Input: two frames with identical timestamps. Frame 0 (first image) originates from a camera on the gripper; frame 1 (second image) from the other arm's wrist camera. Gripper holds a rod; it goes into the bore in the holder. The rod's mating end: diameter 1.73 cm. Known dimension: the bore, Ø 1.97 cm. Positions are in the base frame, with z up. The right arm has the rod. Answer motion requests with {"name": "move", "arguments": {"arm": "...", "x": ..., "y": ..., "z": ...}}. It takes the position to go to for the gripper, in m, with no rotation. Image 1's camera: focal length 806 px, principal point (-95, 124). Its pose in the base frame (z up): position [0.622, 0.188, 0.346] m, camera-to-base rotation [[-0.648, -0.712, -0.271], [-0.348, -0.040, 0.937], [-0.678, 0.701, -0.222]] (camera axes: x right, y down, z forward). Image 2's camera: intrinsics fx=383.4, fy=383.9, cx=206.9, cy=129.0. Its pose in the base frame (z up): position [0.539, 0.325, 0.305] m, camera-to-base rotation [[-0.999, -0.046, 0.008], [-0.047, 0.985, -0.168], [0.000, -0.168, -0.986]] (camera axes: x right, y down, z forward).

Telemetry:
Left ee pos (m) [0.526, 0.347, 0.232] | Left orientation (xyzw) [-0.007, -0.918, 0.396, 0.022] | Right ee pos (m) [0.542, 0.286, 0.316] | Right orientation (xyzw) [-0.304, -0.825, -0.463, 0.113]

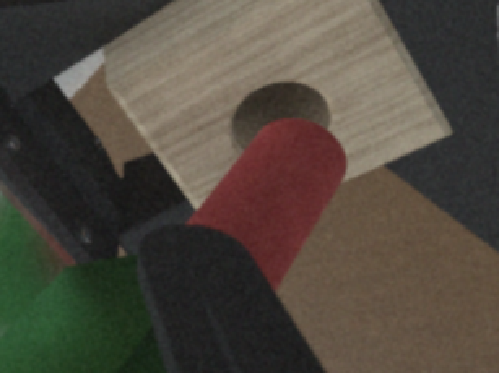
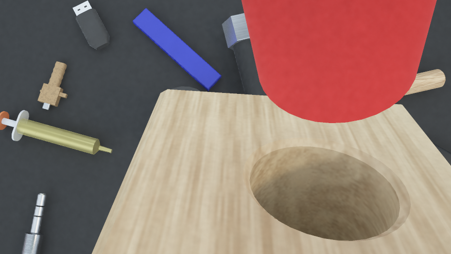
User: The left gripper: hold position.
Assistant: {"name": "move", "arguments": {"arm": "left", "x": 0.526, "y": 0.347, "z": 0.232}}

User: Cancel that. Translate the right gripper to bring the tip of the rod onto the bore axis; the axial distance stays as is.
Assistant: {"name": "move", "arguments": {"arm": "right", "x": 0.541, "y": 0.287, "z": 0.317}}

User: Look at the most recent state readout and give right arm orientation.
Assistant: [-0.304, -0.825, -0.463, 0.113]
